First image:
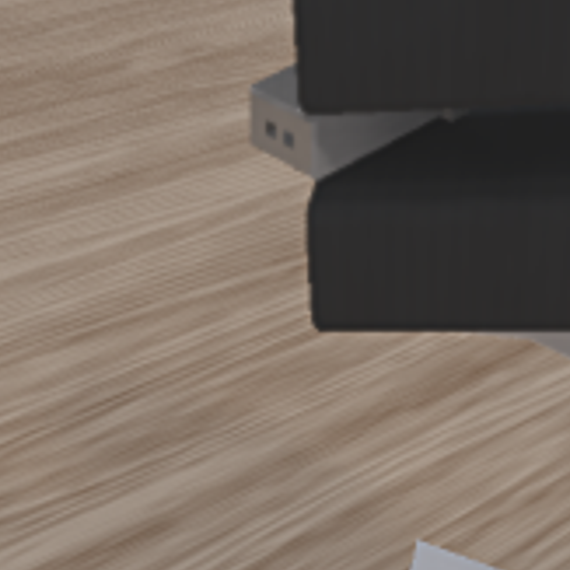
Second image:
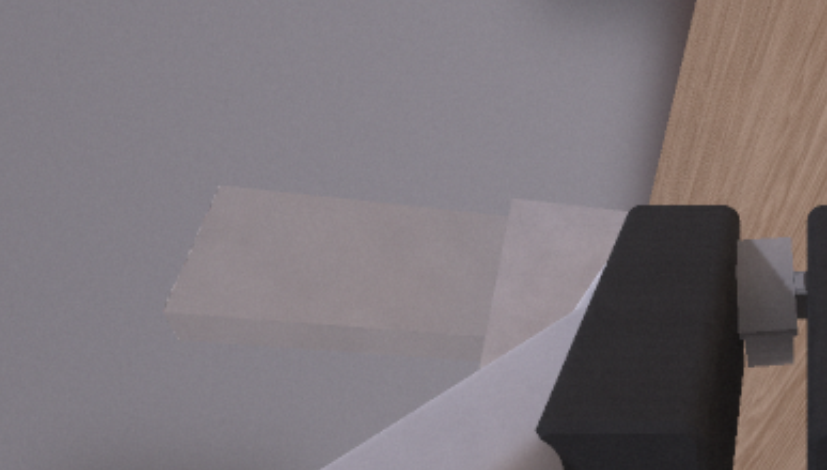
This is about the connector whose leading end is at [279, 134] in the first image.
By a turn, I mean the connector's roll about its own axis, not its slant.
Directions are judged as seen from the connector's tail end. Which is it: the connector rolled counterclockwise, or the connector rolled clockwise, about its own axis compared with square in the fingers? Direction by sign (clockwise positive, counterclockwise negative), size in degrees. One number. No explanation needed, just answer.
-4
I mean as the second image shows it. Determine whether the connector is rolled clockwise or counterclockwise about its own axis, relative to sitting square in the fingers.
Counterclockwise
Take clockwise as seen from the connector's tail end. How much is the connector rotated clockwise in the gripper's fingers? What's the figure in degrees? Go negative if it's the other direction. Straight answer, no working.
-4
